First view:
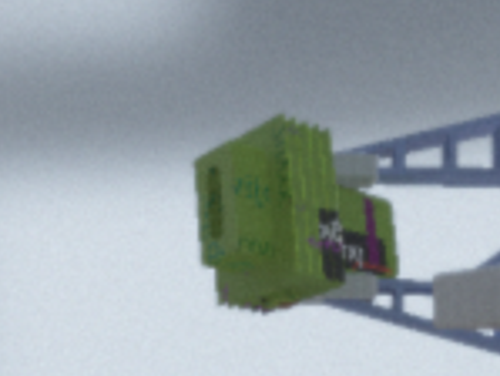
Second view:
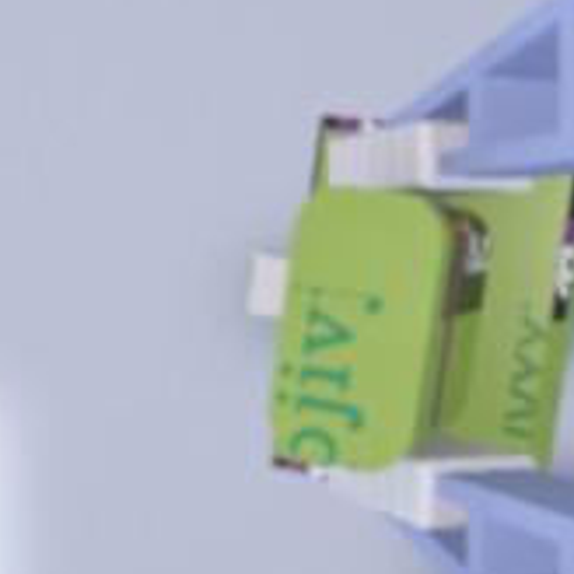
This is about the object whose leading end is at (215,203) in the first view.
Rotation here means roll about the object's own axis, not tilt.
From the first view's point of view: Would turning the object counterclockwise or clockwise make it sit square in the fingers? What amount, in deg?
9° clockwise
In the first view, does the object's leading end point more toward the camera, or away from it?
Toward
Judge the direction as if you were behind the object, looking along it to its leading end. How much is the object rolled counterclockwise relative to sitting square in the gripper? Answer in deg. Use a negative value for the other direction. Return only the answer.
-9
